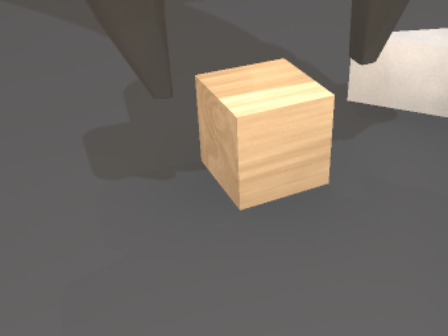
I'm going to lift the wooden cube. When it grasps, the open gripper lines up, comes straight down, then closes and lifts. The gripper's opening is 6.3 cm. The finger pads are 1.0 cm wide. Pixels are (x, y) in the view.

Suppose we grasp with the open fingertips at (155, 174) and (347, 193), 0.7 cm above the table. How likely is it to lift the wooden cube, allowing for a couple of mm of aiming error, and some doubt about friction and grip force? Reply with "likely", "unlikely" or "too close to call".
unlikely
